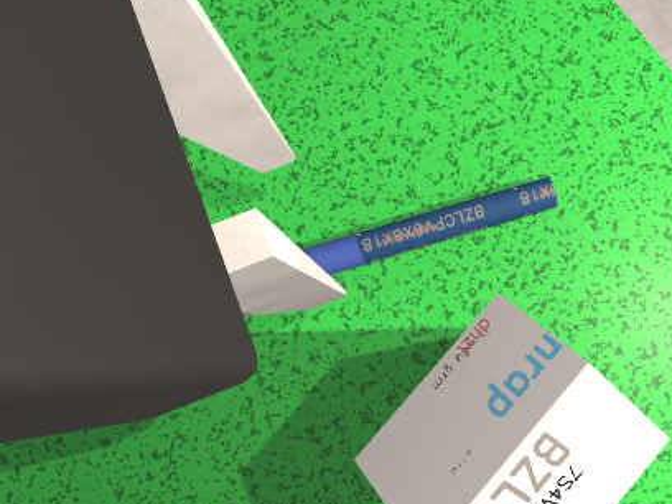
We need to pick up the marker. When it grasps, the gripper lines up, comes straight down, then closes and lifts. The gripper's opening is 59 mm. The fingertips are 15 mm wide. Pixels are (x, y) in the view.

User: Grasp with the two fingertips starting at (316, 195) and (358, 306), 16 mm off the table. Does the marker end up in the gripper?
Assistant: No
